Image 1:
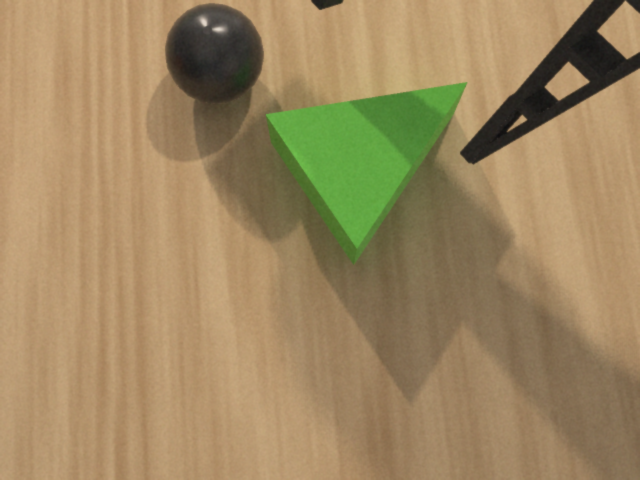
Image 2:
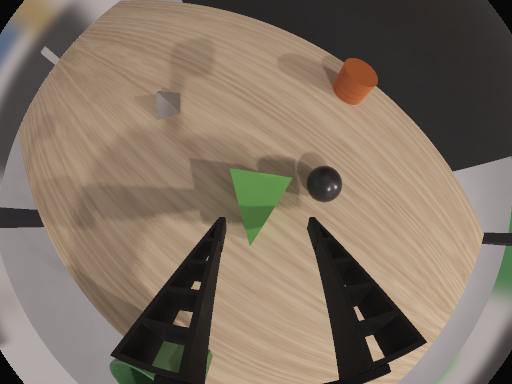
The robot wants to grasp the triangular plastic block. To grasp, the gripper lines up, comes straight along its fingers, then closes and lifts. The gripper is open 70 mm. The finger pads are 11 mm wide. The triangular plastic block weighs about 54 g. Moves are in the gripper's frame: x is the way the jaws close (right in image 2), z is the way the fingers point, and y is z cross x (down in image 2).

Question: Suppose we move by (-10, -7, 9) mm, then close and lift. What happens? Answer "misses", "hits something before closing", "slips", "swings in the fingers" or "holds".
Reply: misses
